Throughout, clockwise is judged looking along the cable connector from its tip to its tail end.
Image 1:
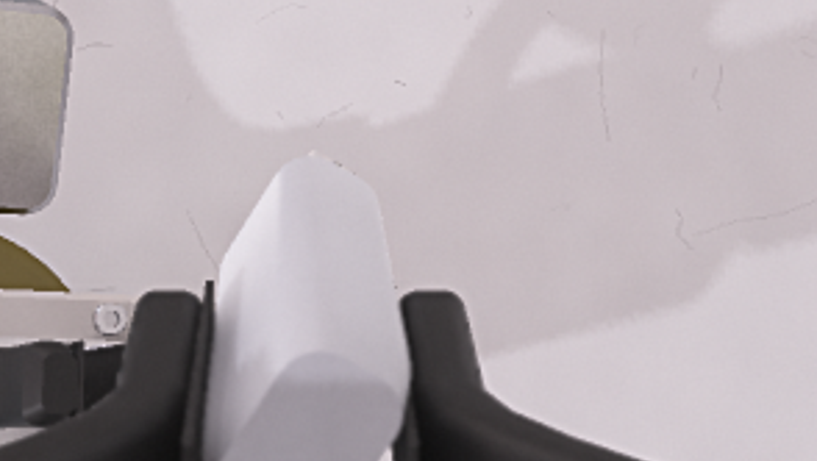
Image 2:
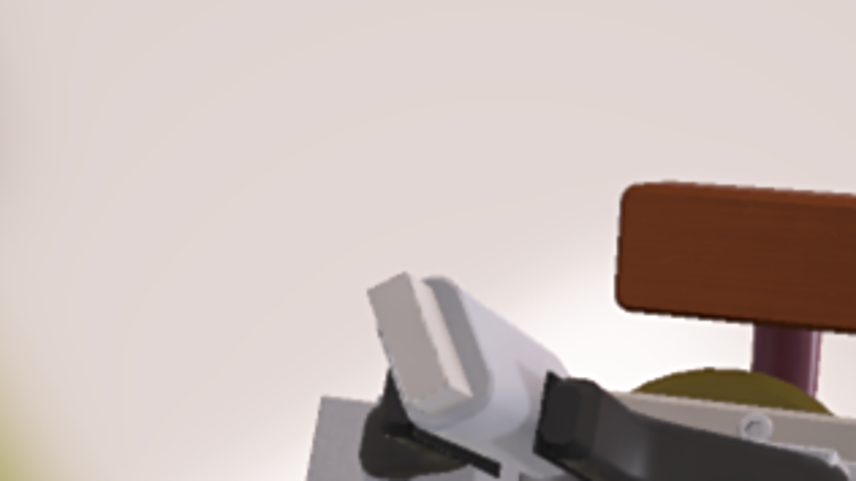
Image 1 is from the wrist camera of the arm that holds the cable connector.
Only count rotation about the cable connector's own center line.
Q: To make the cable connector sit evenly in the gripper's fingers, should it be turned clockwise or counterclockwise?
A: Clockwise
